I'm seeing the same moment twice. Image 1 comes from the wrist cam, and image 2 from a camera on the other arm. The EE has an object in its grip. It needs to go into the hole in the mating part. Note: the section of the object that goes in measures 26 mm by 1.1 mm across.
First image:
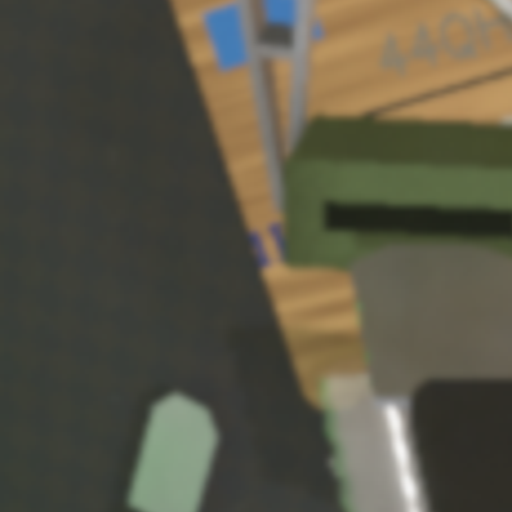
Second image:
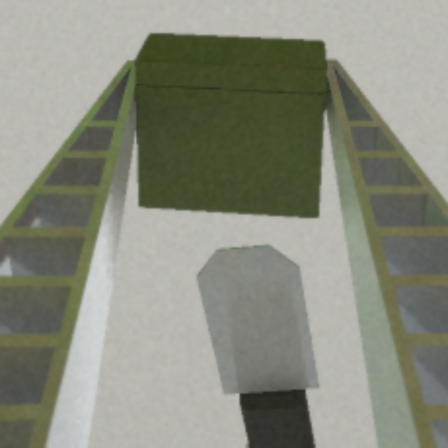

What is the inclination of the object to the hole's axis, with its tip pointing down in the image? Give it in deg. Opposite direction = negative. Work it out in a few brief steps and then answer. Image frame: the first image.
Tip at (436, 247)
50 mm back along its center line: (483, 404)
If it were straight, that would be at (416, 356)
The difference has a component of 50.6 px down in the image
At about 7.95 px/mm, that's 50.6 / 7.95 = 6.4 mm
Its tail end leans asin(6.4 / 50) = 7° that way, so its tip points up in the image
=> -7

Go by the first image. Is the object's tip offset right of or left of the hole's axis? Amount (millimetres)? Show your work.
Tip at (436, 247), hole at (420, 220)
Gap along the axis ≈ 15.2 mm
Pushed straight in, it lands at (440, 221)
Its miss has a component of 20.8 px right
Scale that way ≈ 6.54 px/mm
Offset = 20.8 / 6.54 = 3.2 mm
=> right, 3.2 mm

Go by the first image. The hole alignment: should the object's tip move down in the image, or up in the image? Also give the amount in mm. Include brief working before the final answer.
Tip at (436, 247), hole at (420, 220)
Gap along the axis ≈ 15.2 mm
Pushed straight in, it lands at (440, 221)
Its miss has a component of 1.1 px down in the image
Scale that way ≈ 6.36 px/mm
Offset = 1.1 / 6.36 = 0.2 mm
=> up, 0.2 mm

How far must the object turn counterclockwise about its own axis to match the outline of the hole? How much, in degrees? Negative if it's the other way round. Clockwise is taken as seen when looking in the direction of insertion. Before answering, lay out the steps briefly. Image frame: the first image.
Across its tip, its midline runs from (391, 246) to (480, 247)
Matched to the hole, that would run from (391, 247) to (480, 246)
So it's rolled about 2° clockwise
=> +2
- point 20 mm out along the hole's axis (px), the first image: (412, 254)
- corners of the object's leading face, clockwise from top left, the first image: (391, 244), (480, 246), (480, 249), (391, 247)
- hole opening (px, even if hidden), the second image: (230, 192)
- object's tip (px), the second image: (242, 247)
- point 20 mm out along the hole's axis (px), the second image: (229, 263)
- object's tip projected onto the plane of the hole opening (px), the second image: (244, 193)

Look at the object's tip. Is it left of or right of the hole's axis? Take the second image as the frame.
right

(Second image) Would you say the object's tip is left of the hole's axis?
no
